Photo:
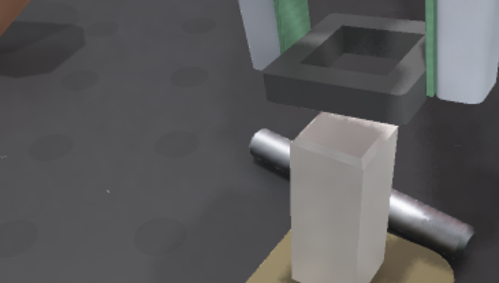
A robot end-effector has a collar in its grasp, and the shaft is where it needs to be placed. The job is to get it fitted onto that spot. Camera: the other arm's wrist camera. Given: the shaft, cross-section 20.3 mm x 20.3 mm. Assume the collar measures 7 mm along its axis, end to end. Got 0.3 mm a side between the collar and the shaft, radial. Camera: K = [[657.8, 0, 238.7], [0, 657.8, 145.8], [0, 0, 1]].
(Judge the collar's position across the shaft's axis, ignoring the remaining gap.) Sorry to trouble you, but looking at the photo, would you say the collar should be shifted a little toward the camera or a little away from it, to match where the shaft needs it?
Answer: away

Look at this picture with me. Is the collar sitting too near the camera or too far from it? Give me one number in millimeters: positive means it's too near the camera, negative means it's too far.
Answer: +4.5 mm

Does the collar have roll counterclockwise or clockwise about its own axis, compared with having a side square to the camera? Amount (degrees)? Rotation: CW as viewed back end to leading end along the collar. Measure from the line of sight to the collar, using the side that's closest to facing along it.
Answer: 27.4° clockwise

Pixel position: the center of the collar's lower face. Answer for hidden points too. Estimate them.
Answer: x=364, y=77

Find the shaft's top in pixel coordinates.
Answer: x=344, y=129

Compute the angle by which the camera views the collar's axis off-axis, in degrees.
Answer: 62.0

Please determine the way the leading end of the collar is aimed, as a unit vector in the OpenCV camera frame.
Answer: [0.16, 0.83, 0.54]

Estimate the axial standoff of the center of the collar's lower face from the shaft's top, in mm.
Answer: 18.3

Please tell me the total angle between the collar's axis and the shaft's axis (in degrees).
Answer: 7.4
